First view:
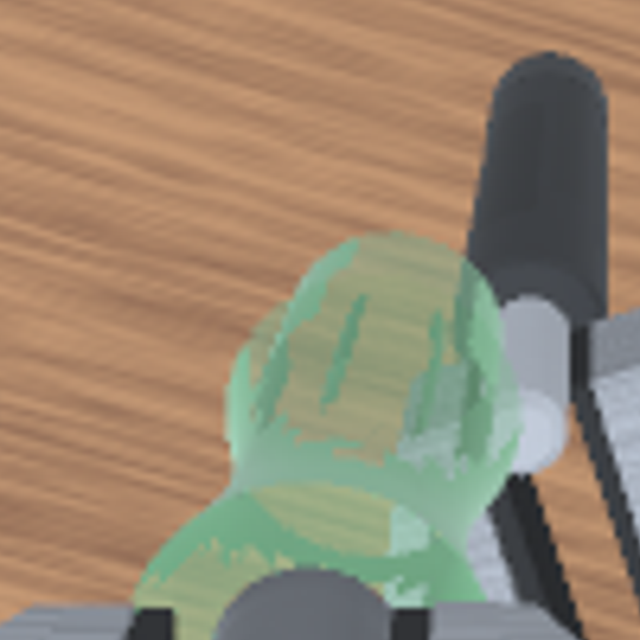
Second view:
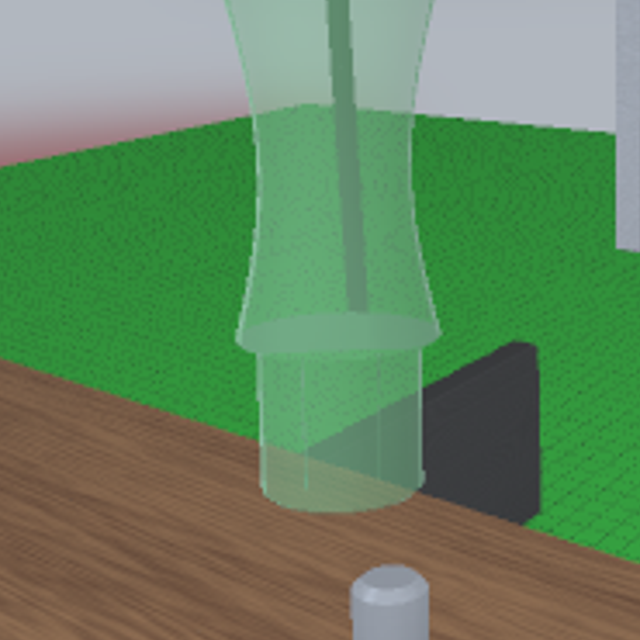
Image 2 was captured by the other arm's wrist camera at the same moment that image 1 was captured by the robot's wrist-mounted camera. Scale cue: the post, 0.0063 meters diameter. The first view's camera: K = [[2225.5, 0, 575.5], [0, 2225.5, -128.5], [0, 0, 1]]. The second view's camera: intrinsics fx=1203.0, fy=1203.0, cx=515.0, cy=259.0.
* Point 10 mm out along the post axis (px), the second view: (387,460)
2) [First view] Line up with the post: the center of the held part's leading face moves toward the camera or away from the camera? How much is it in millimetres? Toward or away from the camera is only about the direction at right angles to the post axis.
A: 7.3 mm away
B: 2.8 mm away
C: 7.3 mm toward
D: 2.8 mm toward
A
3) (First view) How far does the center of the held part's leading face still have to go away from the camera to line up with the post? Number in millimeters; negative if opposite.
7.3
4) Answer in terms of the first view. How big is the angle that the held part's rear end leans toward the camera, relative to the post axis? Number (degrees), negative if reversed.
0
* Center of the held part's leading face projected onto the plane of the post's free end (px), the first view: (399,314)
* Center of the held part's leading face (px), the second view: (343,484)
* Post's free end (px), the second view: (389,577)
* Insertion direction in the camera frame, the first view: [0.01, -0.15, 0.99]
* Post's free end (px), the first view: (520,437)
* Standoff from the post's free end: 3.8 mm
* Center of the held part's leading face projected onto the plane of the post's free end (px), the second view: (344,524)
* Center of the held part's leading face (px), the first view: (394,334)
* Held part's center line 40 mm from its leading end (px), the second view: (331,33)
